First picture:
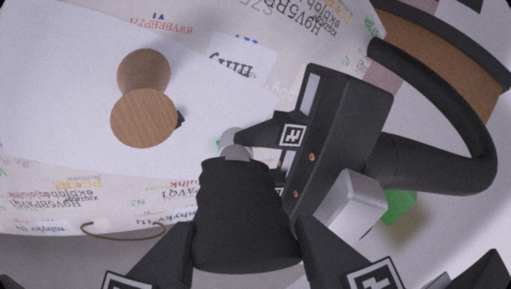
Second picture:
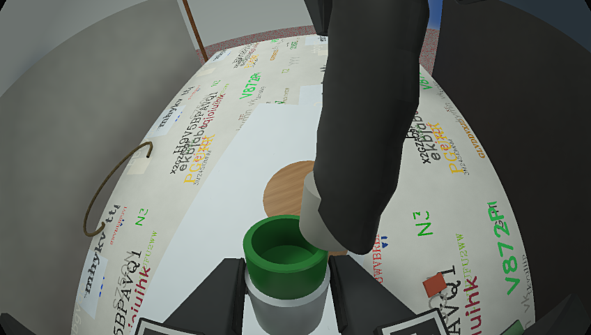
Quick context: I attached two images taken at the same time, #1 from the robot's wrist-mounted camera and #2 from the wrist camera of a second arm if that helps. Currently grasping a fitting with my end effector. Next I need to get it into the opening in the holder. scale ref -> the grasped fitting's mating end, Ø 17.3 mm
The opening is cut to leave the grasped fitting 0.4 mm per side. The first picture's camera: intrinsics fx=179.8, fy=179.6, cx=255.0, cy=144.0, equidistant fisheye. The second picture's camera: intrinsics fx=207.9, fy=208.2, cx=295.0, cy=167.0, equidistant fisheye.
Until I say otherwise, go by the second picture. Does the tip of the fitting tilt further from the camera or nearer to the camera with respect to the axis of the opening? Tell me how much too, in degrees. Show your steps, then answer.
Tip at (330, 228)
50 mm back along its center line: (365, 21)
If it were straight, that would be at (341, 21)
The difference has a component of 4.6 px nearer to the camera
At about 1.65 px/mm, that's 4.6 / 1.65 = 2.8 mm
Its rear end leans asin(2.8 / 50) = 3° that way, so its tip points further from the camera
Answer: 3 degrees further

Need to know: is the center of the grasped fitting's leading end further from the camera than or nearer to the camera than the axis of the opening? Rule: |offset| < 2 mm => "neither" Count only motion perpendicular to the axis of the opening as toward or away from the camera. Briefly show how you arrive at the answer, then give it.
The second picture: tip at (330, 228), opening at (286, 238)
The first picture: tip at (234, 156), opening at (235, 171)
Let g be the gap along the axis, d the offset away from the second picture's camera, and s the offset to the right in the second picture
s ≈ 11.6 mm
In the second picture it looks 2.0 mm out along the axis: 0.75 g + 0.66 d - 0.09 s = 2.0
In the first picture it looks -0.5 mm across the axis (right is positive): -0.97 d + 0.25 s = -0.5
Solving: g = 1.0 mm, d = 3.5 mm
Answer: further

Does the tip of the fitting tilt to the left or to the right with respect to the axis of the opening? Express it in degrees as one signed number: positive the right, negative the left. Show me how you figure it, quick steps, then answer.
Tip at (330, 228)
50 mm back along its center line: (365, 21)
If it were straight, that would be at (341, 21)
The difference has a component of 21.3 px to the right
At about 4.89 px/mm, that's 21.3 / 4.89 = 4.4 mm
Its rear end leans asin(4.4 / 50) = 5° that way, so its tip points to the left
Answer: -5

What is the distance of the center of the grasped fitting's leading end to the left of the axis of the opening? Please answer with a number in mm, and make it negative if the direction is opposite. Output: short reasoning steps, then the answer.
Tip at (330, 228), opening at (286, 238)
Gap along the axis ≈ 1.0 mm
Pushed straight in, it lands at (330, 231)
Its miss has a component of 44.0 px to the right
Scale that way ≈ 3.79 px/mm
Offset = 44.0 / 3.79 = 11.6 mm
Answer: -11.6

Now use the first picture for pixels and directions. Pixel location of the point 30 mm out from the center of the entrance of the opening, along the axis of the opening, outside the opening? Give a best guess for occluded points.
(234, 208)

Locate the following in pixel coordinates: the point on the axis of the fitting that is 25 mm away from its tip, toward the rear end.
(237, 183)

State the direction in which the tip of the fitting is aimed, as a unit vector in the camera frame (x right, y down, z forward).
[-0.16, -0.45, 0.88]

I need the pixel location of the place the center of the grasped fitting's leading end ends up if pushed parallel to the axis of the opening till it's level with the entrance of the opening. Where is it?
(234, 155)
